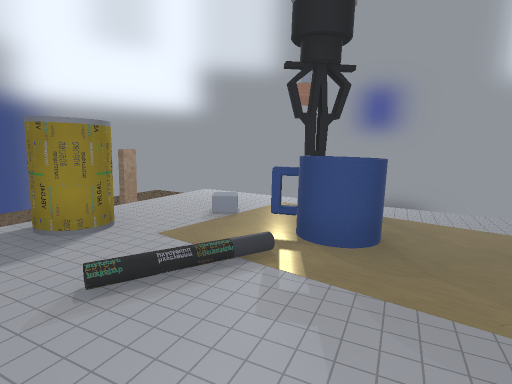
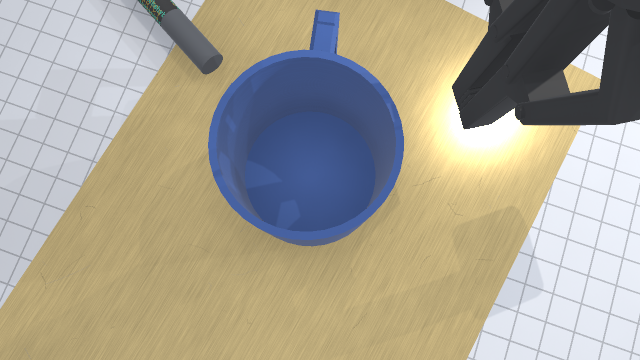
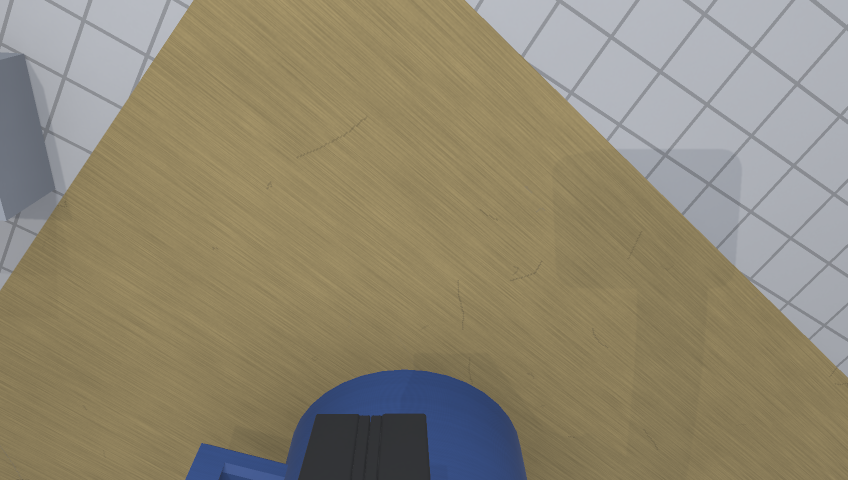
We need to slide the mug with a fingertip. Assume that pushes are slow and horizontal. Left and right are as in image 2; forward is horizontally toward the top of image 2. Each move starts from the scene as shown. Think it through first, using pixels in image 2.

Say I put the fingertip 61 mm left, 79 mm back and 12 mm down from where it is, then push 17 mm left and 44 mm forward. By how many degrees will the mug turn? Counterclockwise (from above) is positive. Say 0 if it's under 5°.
Center of mass: [310, 153]
Path: [340, 277] to [304, 183]
Looking along the push, its line passes 9 mm left of the center of mass.
Pushing on the left turns it clockwise.
Answer: -11

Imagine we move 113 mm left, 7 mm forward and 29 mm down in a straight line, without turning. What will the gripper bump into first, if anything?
Path of the gripper's tip: [471, 104] to [241, 110]
Height above the table: 68 mm to 40 mm
After 33 mm, a finger hits the mug at [399, 119].
Answer: The mug

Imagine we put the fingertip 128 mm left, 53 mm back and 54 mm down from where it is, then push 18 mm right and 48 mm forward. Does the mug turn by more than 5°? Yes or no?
Center of mass: [310, 153]
Path: [218, 227] to [252, 143]
Looking along the push, its line passes 36 mm left of the center of mass.
Pushing on the left turns it clockwise.
Answer: Yes

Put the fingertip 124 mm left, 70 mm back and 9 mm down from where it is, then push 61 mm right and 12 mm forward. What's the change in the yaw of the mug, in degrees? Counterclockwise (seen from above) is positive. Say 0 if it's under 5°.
Center of mass: [310, 153]
Path: [204, 257] to [337, 231]
Looking along the push, its line passes 45 mm right of the center of mass.
Pushing on the right turns it counterclockwise.
Answer: 35

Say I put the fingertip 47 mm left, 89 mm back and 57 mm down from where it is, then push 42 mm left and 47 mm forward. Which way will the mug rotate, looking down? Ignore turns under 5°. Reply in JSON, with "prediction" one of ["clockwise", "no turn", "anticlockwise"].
Center of mass: [310, 153]
Path: [362, 292] to [288, 207]
Looking along the push, its line passes 28 mm left of the center of mass.
Pushing on the left turns it clockwise.
Answer: {"prediction": "clockwise"}
